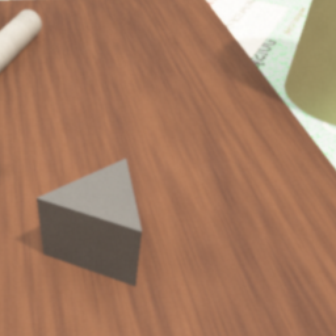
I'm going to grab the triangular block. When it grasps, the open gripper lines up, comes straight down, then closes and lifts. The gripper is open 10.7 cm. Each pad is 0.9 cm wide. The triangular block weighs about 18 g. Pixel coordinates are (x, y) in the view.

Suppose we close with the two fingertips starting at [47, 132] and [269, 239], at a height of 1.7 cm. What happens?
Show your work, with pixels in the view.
Way in: clear.
Between the pads: nothing. They close 0.4 cm to the side of it.
Answer: The fingers miss it, and close on air.
